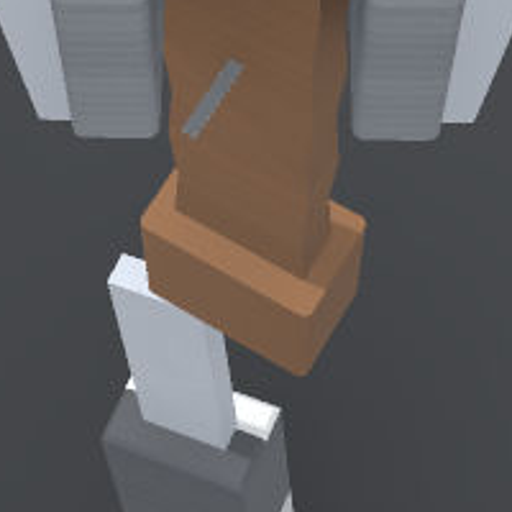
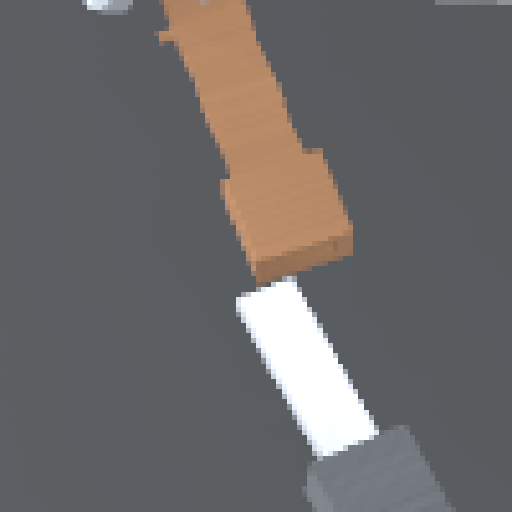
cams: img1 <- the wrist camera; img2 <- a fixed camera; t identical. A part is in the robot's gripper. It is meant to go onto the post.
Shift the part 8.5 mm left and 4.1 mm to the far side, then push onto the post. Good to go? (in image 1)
Not yet. Swing the part's rear end 2.6 degrees left and 6.4 degrees to the far side, pivoting on its leading end. Roll it 8.2 degrees counterclockwise, as seen from its rear end. Then make that move, and guide it straight on.
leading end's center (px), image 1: [252, 288]
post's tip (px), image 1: [161, 283]
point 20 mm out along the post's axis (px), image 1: [138, 176]
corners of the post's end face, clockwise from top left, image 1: [122, 253], [214, 285], [200, 315], [107, 282]
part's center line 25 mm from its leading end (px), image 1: [253, 173]
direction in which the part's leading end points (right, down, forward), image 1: [0.01, 0.51, 0.86]
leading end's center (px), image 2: [305, 258]
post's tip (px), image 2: [263, 292]
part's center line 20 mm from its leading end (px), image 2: [262, 152]
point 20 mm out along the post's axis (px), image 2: [209, 192]
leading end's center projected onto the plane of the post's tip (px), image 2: [315, 275]
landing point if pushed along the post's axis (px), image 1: [254, 306]
